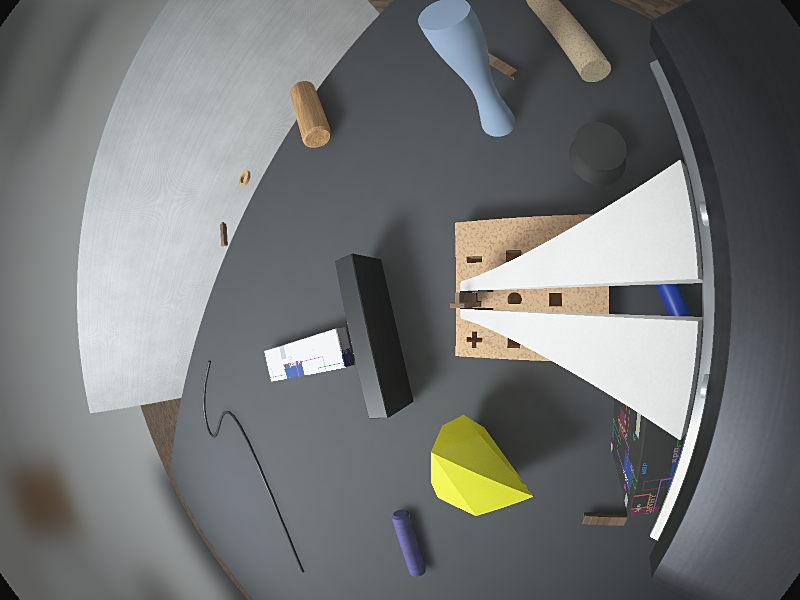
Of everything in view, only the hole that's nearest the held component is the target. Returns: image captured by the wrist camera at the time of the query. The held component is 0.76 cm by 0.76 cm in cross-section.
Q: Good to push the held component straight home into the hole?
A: Yes. It's lined up and straight, so guide it straight in.
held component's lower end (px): (474, 299)
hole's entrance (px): (474, 299)
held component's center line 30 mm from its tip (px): (458, 300)
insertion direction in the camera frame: [0.48, 0.00, 0.87]
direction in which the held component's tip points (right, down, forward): [0.48, 0.00, 0.87]
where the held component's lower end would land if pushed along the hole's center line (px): (474, 299)
